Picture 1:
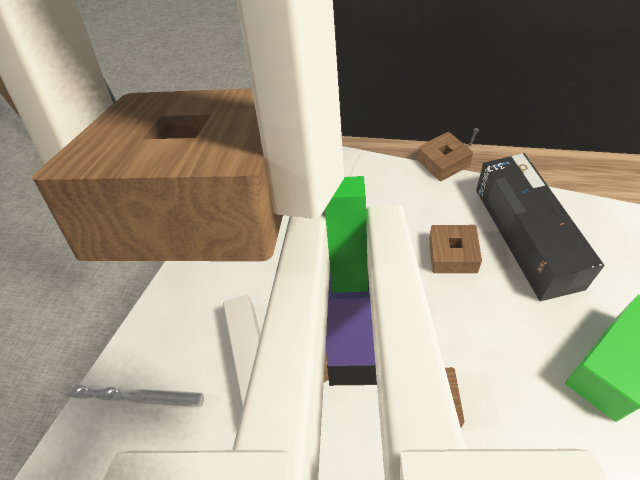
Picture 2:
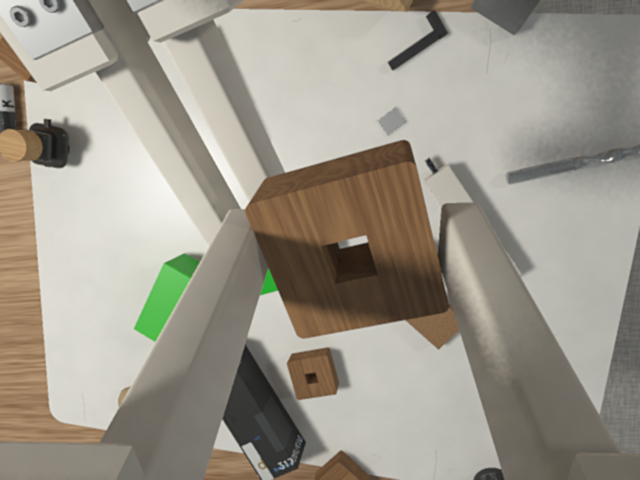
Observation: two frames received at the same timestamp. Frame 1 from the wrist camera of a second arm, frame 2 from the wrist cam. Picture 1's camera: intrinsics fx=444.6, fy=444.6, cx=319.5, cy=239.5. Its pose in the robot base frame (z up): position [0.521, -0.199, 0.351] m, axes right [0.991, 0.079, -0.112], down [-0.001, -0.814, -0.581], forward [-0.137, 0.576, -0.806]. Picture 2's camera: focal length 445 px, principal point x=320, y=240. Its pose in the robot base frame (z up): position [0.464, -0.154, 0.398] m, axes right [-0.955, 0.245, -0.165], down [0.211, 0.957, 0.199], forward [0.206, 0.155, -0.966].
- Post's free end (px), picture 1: x=344, y=186
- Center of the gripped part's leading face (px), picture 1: x=199, y=203
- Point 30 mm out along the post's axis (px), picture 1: x=337, y=60
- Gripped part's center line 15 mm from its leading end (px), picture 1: x=182, y=143
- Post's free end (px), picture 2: x=264, y=280
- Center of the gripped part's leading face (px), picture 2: x=353, y=227
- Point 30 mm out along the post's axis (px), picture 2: x=241, y=346
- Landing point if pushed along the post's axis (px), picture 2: x=353, y=221
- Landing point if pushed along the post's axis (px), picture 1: x=203, y=217
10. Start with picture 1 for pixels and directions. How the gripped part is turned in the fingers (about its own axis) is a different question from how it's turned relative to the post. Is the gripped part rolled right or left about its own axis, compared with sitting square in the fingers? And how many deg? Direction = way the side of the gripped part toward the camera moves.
Right, 14 deg
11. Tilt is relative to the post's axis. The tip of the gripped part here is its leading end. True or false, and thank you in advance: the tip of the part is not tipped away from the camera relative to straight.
False
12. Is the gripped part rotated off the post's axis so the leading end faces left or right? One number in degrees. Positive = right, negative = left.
0
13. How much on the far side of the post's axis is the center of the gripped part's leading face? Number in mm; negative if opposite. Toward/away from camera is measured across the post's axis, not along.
-4
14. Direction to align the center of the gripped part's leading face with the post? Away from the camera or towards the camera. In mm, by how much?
Away, 4 mm
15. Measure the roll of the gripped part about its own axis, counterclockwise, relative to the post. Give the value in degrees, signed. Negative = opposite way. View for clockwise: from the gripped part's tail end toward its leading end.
-3
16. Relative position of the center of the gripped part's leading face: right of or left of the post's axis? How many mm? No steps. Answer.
Left, 34 mm
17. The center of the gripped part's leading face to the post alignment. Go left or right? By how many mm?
Right, 34 mm
